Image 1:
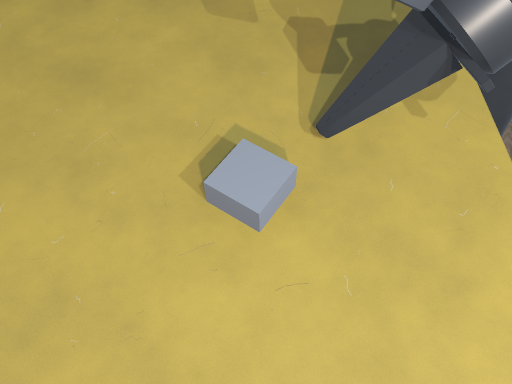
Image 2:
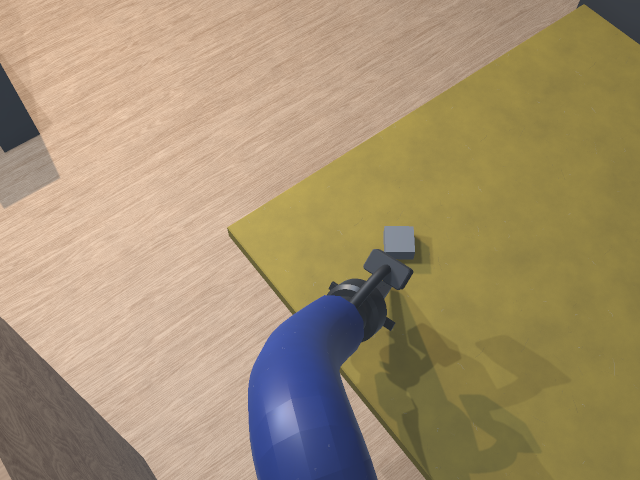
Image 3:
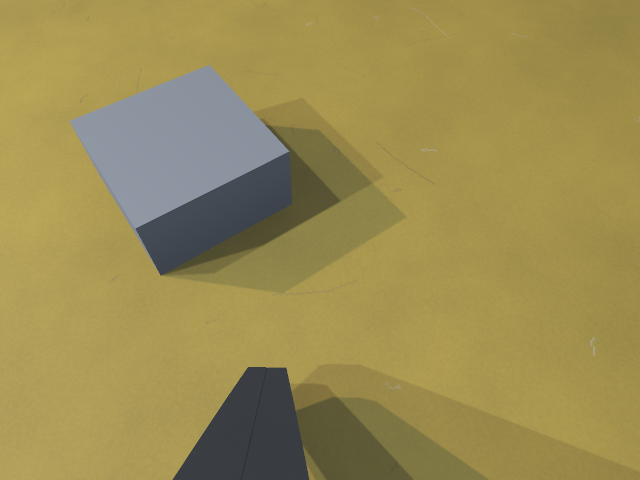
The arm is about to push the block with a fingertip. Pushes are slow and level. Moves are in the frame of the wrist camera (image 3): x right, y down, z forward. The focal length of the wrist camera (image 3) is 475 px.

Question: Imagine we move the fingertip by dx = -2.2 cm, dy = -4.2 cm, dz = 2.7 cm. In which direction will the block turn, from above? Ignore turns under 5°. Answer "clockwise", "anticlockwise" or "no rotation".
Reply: no rotation

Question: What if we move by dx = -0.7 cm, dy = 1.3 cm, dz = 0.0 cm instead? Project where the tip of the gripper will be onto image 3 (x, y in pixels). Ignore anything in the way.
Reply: (238, 445)

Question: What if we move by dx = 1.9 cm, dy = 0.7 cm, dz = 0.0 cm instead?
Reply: (351, 416)

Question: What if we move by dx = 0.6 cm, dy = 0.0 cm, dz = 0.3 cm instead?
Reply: (294, 380)

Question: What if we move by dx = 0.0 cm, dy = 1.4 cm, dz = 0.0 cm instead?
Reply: (268, 446)
